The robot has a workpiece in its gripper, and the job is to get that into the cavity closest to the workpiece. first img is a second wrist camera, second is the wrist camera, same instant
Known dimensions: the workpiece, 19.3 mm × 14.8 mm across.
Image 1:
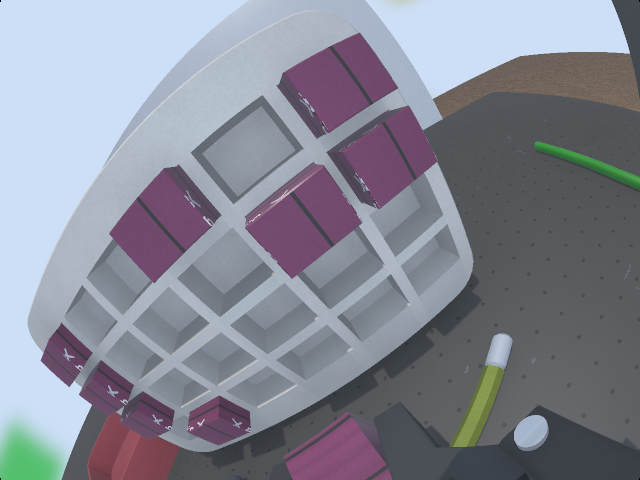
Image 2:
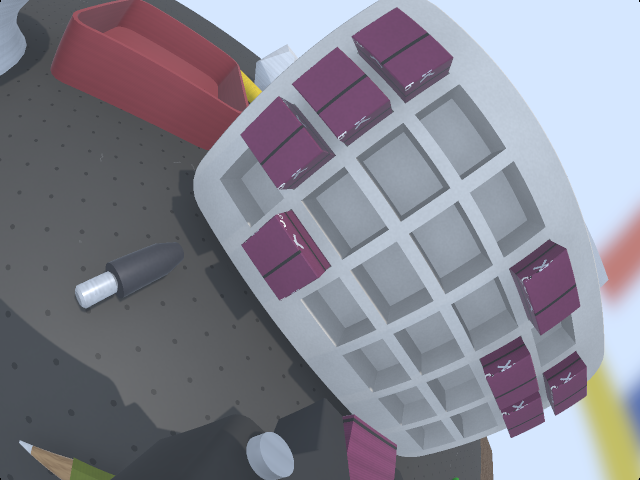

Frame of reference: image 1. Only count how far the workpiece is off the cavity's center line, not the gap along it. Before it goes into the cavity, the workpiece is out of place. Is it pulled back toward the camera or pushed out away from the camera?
Pushed out

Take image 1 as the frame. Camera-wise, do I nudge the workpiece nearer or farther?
nearer

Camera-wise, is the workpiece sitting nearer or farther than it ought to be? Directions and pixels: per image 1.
farther

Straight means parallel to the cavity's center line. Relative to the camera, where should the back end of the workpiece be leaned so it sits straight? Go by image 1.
Away from the camera

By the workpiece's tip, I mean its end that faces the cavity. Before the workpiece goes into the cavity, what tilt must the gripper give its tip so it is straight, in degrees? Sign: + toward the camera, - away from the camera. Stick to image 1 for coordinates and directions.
+4°

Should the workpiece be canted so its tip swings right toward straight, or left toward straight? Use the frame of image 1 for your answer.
Right

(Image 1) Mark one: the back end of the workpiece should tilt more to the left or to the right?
left

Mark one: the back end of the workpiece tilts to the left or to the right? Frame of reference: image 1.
right

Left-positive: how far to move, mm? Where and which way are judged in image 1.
-3.5 mm
